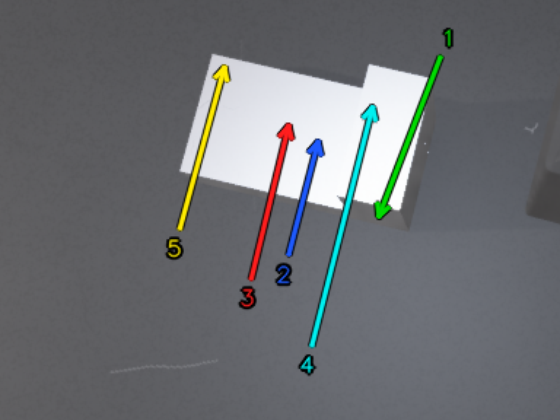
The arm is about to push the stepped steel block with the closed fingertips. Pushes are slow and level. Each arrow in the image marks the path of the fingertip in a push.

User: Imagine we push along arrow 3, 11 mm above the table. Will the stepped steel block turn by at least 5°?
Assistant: Yes
